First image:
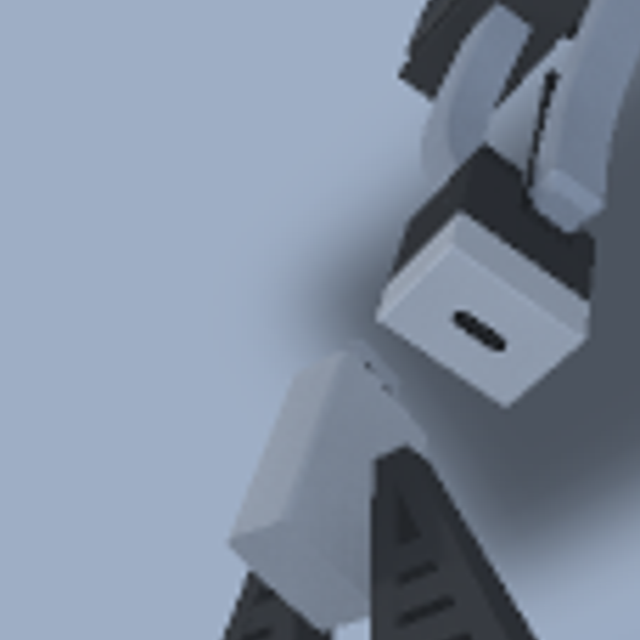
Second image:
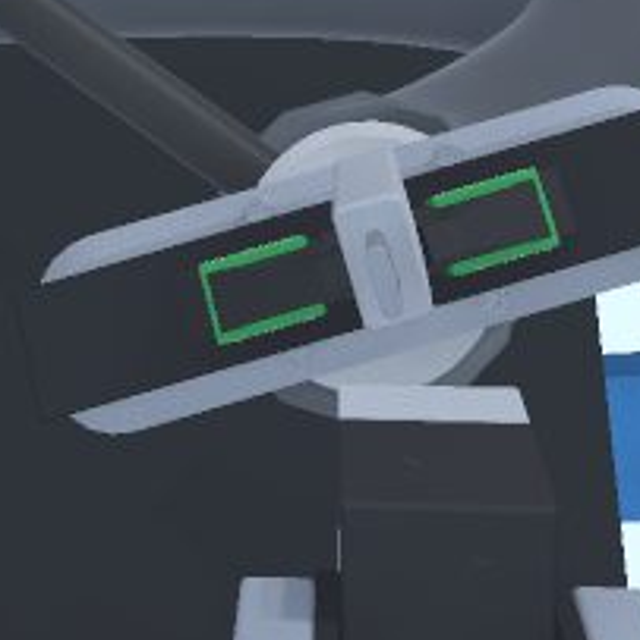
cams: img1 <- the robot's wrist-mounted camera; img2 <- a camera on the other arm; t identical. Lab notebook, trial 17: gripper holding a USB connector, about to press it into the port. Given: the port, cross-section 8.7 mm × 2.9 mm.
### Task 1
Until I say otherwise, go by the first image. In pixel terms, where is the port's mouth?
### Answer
[479, 331]
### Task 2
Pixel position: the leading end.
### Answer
[375, 363]
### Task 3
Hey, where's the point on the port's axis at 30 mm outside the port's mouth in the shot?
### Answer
[441, 495]
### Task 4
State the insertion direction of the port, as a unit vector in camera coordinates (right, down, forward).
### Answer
[0.23, -0.45, 0.86]
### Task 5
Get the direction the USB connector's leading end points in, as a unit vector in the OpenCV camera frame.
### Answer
[0.23, -0.46, 0.86]
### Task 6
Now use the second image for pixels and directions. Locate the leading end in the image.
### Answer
[384, 282]
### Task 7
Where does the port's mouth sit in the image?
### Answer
[427, 503]
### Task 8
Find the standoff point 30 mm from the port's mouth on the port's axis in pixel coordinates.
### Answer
[409, 380]
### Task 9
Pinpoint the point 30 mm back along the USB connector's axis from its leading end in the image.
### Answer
[378, 211]
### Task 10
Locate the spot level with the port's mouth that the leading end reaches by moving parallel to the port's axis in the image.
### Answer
[392, 353]
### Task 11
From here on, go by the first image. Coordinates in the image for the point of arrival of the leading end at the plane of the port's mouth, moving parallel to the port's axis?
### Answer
[409, 256]
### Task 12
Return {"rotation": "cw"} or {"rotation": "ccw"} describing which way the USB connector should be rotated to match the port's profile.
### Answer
{"rotation": "ccw"}
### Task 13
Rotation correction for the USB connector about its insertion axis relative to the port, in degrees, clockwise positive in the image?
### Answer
-17
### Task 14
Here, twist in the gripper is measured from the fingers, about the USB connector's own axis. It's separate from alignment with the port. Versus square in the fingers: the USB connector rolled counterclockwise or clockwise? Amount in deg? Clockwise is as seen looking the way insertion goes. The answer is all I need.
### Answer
clockwise, 1 degree
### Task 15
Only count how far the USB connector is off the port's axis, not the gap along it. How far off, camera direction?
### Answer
9.1 mm too close to the camera.
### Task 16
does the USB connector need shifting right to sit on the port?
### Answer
yes
